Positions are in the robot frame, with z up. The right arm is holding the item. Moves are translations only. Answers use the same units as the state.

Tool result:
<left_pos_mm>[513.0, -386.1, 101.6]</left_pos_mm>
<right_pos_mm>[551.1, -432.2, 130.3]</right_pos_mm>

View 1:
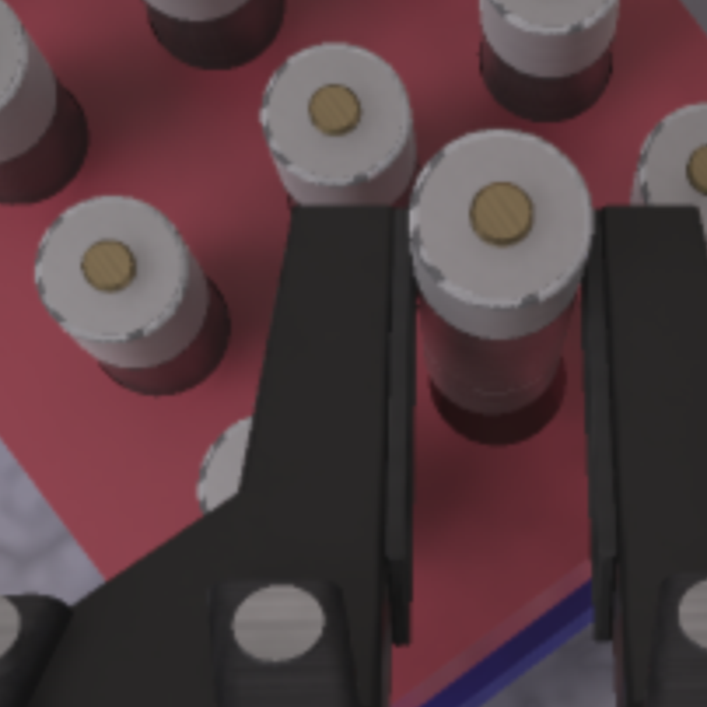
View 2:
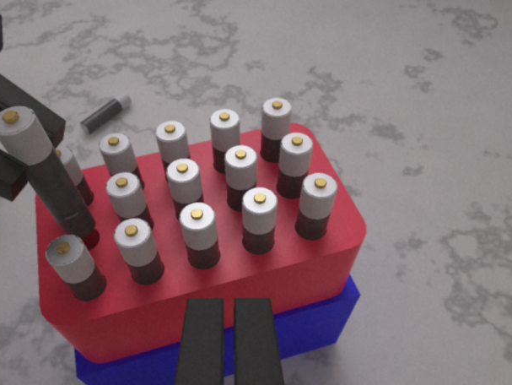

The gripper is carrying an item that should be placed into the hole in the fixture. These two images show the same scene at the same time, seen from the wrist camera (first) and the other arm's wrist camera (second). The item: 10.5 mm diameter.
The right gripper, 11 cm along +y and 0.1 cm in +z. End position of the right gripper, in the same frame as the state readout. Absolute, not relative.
[551.1, -322.2, 131.3]
